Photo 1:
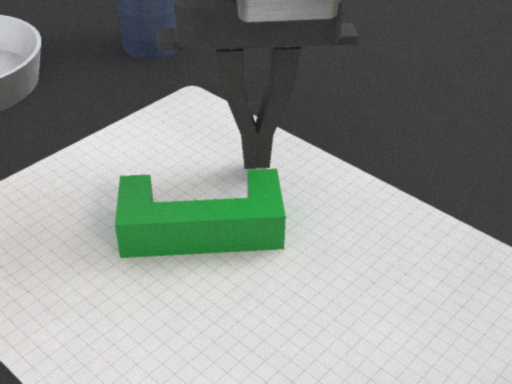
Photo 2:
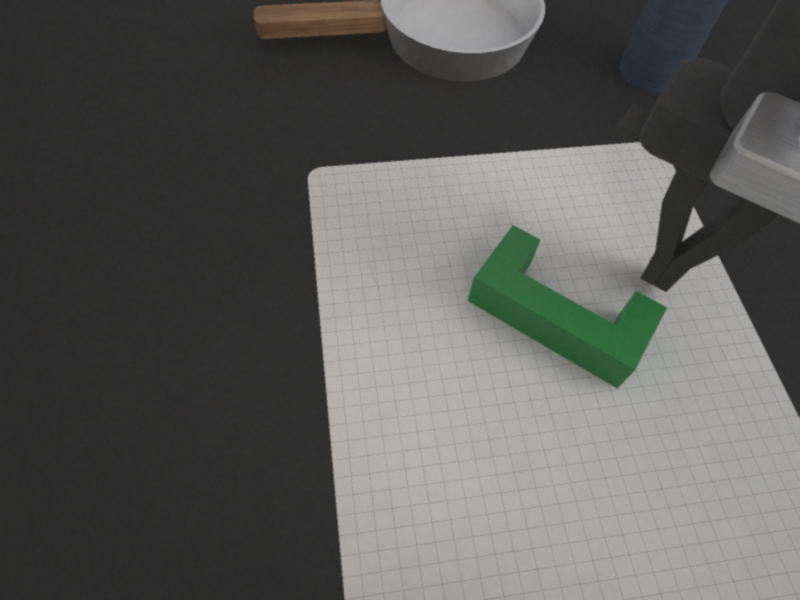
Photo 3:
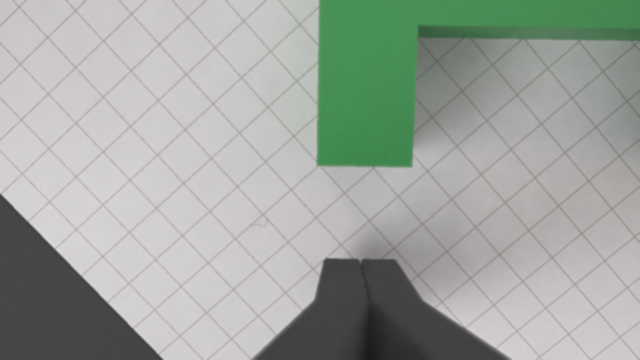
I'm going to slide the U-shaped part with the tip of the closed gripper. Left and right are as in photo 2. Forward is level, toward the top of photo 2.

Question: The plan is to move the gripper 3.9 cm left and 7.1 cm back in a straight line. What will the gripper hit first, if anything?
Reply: The U-shaped part
